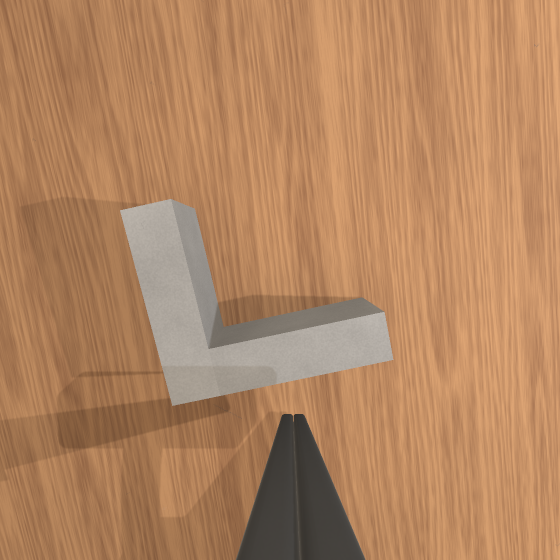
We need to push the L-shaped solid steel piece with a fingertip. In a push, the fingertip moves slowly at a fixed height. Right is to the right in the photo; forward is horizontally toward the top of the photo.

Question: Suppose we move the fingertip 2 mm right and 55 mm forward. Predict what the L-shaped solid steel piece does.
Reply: It slides, and turns counterclockwise by about 35° (seen from above).
